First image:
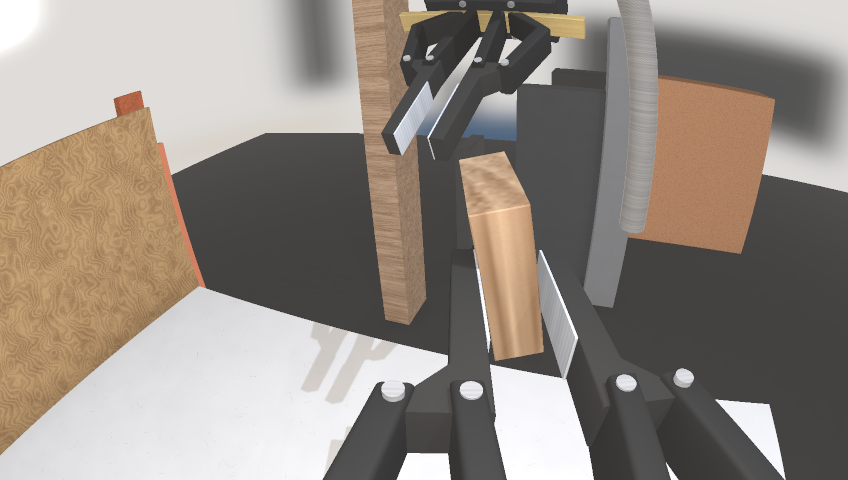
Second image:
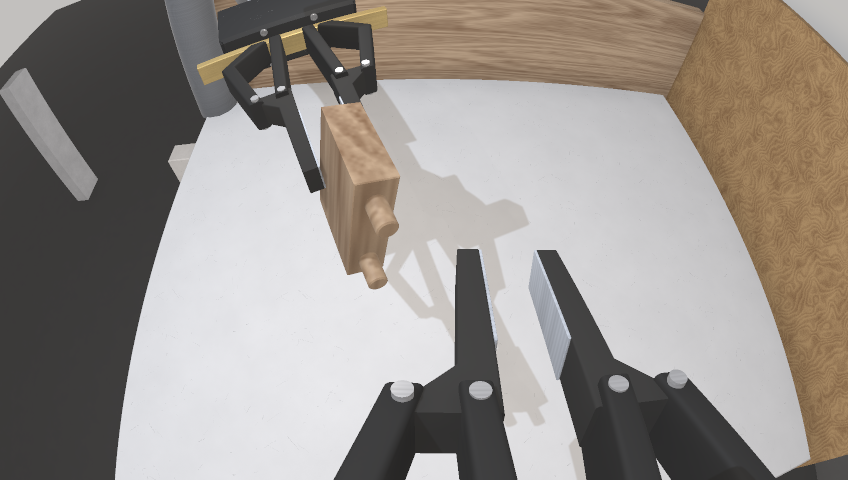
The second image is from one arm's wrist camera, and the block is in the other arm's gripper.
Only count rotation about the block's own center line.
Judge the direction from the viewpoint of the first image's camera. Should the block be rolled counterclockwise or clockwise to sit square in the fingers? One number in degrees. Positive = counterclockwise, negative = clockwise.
-13
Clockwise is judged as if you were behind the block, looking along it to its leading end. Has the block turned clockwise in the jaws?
no
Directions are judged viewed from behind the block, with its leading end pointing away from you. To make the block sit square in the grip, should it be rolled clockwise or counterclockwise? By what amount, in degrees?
13 deg clockwise
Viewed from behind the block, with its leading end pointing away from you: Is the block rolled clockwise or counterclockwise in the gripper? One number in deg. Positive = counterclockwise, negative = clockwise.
13
